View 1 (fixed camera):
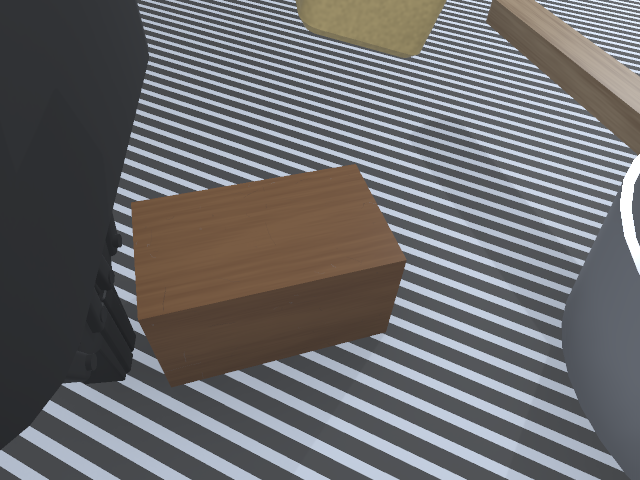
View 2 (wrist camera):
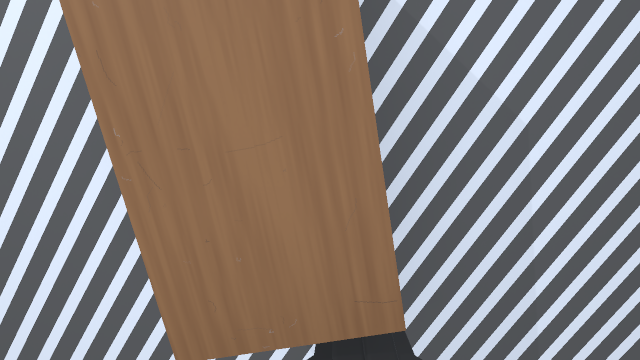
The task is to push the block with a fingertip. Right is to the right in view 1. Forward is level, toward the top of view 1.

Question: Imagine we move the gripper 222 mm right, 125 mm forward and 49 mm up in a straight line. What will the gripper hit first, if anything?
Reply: The block
